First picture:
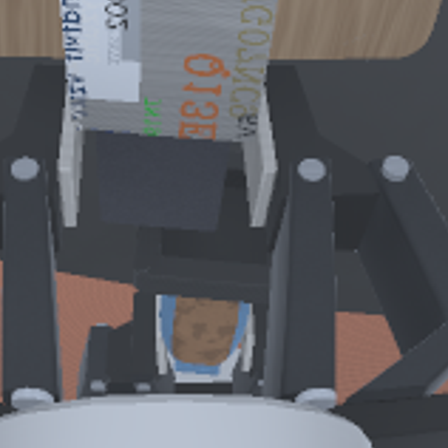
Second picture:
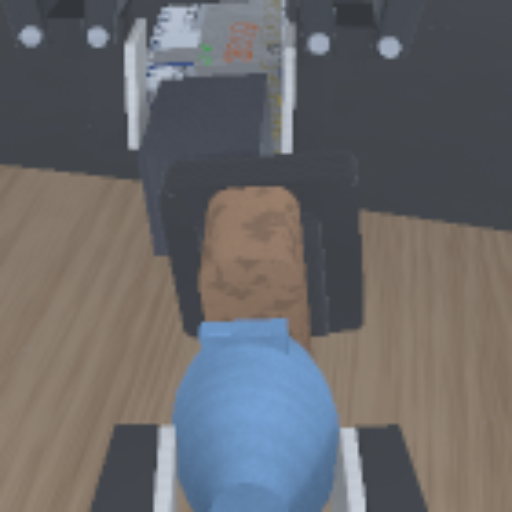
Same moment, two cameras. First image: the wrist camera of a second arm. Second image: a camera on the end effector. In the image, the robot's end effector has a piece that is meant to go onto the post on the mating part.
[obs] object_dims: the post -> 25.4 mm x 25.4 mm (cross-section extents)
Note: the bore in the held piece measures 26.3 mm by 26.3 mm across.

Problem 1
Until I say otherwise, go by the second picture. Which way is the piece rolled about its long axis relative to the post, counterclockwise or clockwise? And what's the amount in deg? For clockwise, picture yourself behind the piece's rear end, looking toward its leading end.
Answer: Counterclockwise, 1°
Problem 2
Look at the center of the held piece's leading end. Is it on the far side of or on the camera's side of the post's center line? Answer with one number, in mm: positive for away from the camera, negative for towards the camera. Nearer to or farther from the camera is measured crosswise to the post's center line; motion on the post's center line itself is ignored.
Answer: -2.9
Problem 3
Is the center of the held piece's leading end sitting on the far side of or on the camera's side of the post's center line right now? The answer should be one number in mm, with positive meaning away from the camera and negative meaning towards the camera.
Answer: -2.9
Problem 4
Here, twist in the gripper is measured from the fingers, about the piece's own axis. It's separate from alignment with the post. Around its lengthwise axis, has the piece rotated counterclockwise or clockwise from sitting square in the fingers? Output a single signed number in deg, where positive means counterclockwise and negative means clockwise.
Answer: 7
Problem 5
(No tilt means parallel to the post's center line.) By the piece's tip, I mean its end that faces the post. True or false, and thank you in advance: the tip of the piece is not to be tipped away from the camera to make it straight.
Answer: False
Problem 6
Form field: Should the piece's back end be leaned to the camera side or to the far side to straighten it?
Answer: The back end should be leaned 2° to the camera side.
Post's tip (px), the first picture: (163, 180)
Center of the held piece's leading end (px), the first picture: (219, 212)
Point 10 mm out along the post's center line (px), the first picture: (162, 204)
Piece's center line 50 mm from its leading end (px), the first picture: (206, 298)
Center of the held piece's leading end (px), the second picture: (267, 232)
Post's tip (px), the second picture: (204, 205)
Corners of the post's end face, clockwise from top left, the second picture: (137, 156), (259, 151), (268, 252), (154, 255)
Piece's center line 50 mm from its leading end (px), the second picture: (257, 417)
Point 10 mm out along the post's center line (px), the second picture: (200, 232)
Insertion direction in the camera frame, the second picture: [0.17, -0.62, 0.77]
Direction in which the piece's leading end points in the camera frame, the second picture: [0.15, -0.65, 0.75]
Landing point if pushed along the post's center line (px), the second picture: (269, 202)
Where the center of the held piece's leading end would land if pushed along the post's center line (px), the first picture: (223, 186)
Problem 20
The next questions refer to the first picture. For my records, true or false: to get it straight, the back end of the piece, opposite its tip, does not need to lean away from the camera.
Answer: True
